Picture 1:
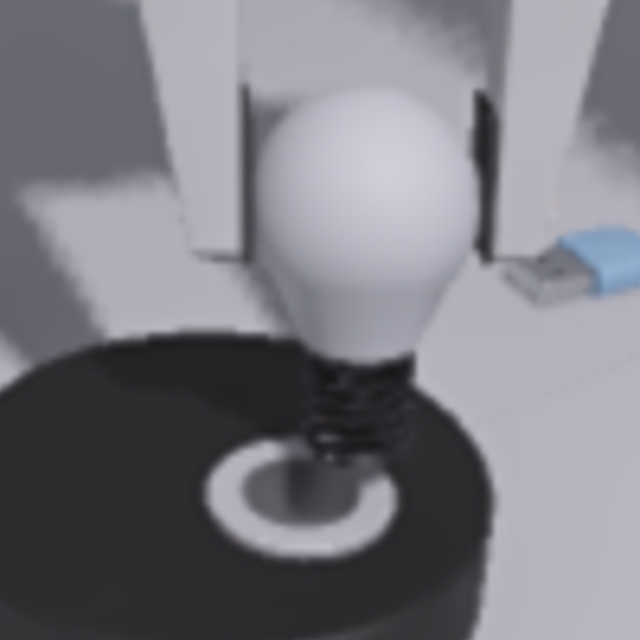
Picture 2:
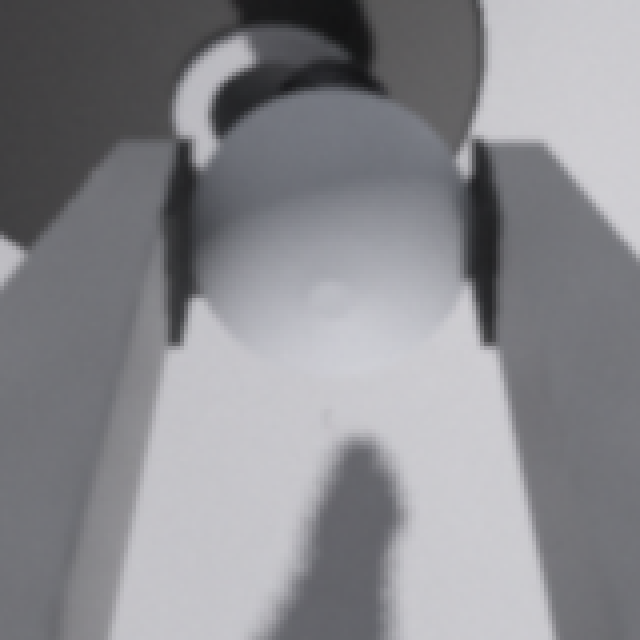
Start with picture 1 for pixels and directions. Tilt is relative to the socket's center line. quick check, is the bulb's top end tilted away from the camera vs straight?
yes
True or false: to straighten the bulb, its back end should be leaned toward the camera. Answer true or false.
true
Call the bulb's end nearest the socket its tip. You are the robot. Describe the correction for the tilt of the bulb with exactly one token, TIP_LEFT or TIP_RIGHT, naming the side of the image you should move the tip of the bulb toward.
TIP_LEFT
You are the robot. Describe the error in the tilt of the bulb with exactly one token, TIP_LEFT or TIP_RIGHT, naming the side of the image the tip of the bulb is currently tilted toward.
TIP_RIGHT
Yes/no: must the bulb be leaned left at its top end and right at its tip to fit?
no
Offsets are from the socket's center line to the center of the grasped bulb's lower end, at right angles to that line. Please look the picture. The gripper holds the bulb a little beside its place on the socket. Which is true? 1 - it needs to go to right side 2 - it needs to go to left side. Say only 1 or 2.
2
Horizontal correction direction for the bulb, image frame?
left
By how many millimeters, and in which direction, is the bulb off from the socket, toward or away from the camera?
5 mm away from the camera
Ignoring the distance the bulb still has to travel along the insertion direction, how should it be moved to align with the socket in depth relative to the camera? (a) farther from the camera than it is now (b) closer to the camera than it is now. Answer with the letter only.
b
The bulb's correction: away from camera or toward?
Toward the camera.
